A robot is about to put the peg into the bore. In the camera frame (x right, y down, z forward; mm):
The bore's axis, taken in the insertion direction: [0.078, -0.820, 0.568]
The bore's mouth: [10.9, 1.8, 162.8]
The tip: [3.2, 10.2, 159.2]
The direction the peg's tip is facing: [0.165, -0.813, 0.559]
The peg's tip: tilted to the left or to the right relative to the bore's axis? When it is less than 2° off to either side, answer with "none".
Right
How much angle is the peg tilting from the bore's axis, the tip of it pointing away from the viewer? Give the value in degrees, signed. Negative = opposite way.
0
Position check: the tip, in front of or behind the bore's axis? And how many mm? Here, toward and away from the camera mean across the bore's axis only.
Behind, 1.8 mm
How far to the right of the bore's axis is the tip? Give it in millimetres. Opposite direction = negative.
-7.0
